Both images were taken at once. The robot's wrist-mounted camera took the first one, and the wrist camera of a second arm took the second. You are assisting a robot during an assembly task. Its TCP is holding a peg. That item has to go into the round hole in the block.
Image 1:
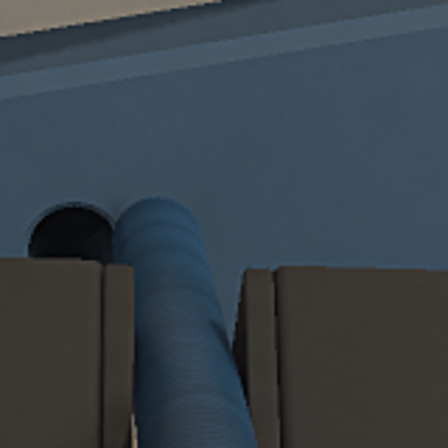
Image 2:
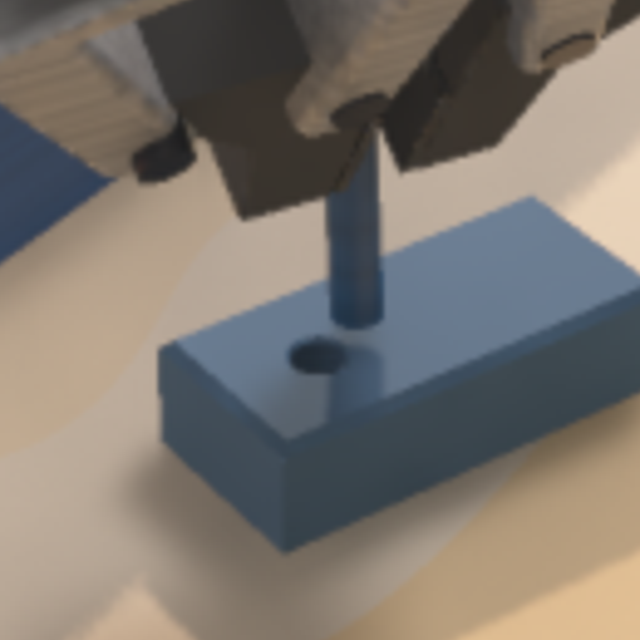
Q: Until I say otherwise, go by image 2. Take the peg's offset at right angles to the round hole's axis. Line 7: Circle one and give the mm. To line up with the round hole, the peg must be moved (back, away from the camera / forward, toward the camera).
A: Forward, toward the camera, 3 mm

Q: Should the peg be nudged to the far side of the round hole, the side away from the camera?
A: No

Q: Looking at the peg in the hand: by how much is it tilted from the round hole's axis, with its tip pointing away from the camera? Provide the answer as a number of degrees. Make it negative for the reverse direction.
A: -1

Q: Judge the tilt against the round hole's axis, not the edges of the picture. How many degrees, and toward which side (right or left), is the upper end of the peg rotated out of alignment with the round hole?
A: 2° to the left

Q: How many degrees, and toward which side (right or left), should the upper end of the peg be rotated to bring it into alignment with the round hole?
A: 2° to the right
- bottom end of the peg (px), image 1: [156, 239]
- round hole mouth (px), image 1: [73, 252]
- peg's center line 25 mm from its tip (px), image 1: [189, 409]
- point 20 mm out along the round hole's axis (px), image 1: [93, 396]
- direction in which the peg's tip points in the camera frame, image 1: [-0.02, -0.35, 0.94]
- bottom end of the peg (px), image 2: [356, 314]
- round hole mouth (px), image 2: [318, 355]
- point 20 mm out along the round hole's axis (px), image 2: [318, 142]
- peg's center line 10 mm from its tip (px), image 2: [352, 208]
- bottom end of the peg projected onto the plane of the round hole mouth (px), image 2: [356, 334]
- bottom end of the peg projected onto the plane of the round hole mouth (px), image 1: [153, 228]

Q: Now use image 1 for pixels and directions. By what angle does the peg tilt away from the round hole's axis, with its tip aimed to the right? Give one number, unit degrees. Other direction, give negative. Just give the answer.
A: 1
